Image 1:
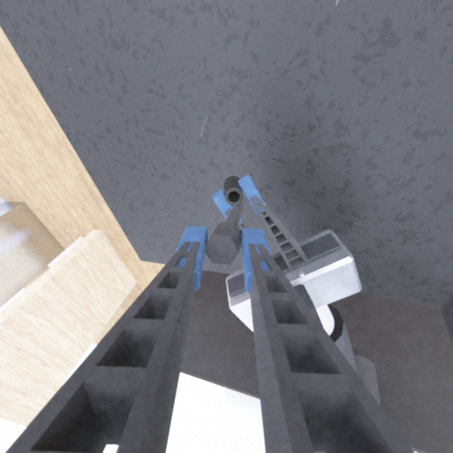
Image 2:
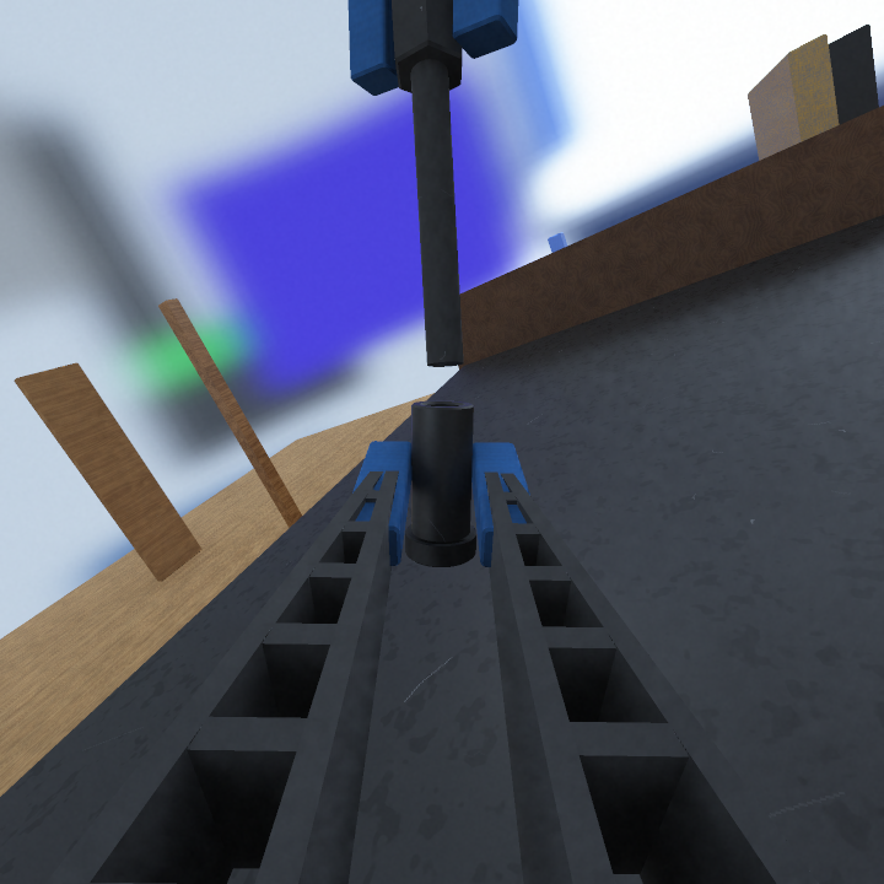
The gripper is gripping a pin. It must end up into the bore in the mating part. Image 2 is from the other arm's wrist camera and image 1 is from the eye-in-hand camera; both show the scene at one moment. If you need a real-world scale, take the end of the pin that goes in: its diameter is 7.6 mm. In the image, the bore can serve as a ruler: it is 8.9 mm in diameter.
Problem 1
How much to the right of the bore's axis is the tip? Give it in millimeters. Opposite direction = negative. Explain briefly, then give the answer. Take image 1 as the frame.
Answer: Tip at (238, 207), bore at (234, 197)
Gap along the axis ≈ 8.9 mm
Pushed straight in, it lands at (238, 203)
Its miss has a component of 3.6 px to the right
Scale that way ≈ 1.32 px/mm
Offset = 3.6 / 1.32 = 2.7 mm
Answer: 2.7
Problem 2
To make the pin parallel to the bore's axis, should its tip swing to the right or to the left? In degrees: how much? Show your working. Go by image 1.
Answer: Tip at (238, 207)
50 mm back along its center line: (229, 229)
If it were straight, that would be at (242, 239)
The difference has a component of 12.2 px to the left
At about 1.92 px/mm, that's 12.2 / 1.92 = 6.4 mm
Its back end leans asin(6.4 / 50) = 7° that way, so its tip points to the right
Answer: Left, 7 degrees
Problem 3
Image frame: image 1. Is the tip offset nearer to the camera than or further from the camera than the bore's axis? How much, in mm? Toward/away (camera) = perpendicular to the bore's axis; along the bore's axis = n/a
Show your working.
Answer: Image 1: tip at (238, 207), bore at (234, 197)
Image 2: tip at (445, 364), bore at (442, 403)
Let g be the gap along the axis, d the offset away from image 1's camera, and s the offset to the right in image 1
s ≈ 2.8 mm
In image 1 it looks 7.5 mm out along the axis: 0.29 g + 0.96 d - 0.03 s = 7.5
In image 2 it looks 8.1 mm out along the axis: 0.99 g - 0.11 d - 0.05 s = 8.1
Solving: g = 8.9 mm, d = 5.2 mm
Answer: Further, 5.2 mm
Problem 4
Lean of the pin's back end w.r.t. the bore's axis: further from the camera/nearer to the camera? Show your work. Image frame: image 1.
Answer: Tip at (238, 207)
50 mm back along its center line: (229, 229)
If it were straight, that would be at (242, 239)
The difference has a component of 10.1 px nearer to the camera
At about 1.72 px/mm, that's 10.1 / 1.72 = 5.9 mm
Its back end leans asin(5.9 / 50) = 7° that way, so its tip points further from the camera
Answer: Nearer
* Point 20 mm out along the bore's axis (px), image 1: (234, 205)
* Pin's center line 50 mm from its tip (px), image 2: (431, 115)
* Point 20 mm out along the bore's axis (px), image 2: (443, 311)
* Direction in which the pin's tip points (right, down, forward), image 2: [0.06, 1.00, 0.04]
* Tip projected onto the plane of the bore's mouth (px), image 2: (444, 407)
